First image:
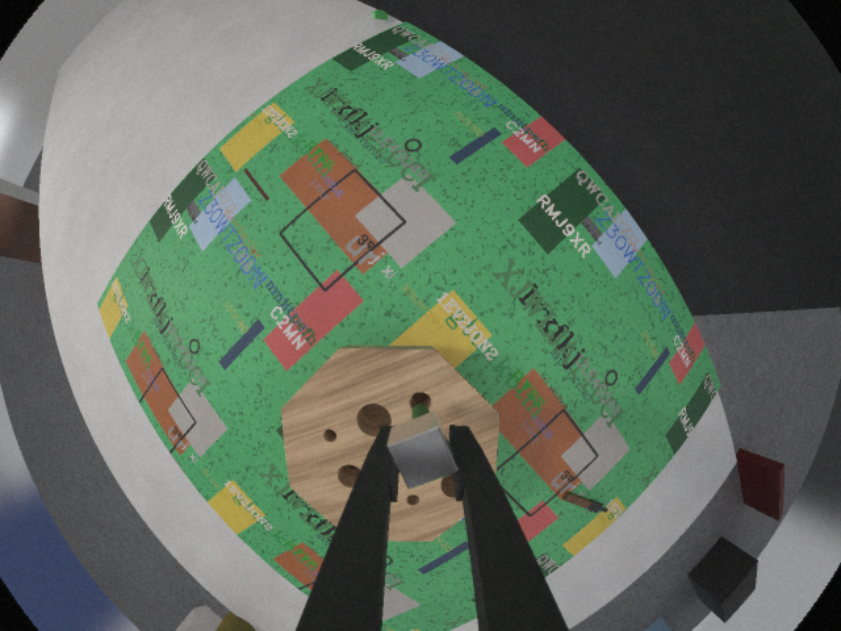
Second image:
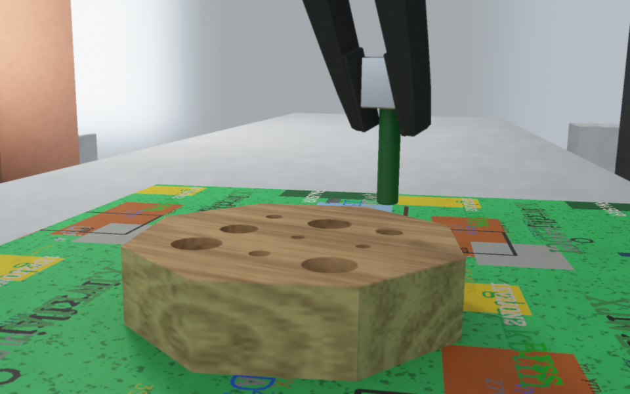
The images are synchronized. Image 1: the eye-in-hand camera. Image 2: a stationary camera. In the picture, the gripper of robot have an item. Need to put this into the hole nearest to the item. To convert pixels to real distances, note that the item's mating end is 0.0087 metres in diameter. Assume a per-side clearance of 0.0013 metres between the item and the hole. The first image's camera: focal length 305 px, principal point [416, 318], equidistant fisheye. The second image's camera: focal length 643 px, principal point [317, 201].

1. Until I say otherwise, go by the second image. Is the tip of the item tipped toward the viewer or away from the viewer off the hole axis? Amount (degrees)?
0 deg

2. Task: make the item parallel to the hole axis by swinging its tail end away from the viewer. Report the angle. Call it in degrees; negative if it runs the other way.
0

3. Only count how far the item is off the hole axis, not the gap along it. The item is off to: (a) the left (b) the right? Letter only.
a

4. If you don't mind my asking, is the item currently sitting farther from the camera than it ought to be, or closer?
closer
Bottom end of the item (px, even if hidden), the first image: [420, 411]
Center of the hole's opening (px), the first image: [420, 402]
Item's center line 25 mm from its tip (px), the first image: [421, 427]
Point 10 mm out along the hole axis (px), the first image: [421, 407]
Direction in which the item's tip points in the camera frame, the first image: [0.00, 0.03, 1.00]
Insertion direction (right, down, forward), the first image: [0.00, 0.03, 1.00]
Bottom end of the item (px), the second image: [387, 203]
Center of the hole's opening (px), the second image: [390, 231]
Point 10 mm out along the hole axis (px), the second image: [391, 207]
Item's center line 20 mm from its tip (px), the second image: [389, 154]
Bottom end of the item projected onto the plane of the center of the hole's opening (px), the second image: [386, 232]
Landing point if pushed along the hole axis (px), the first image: [420, 405]
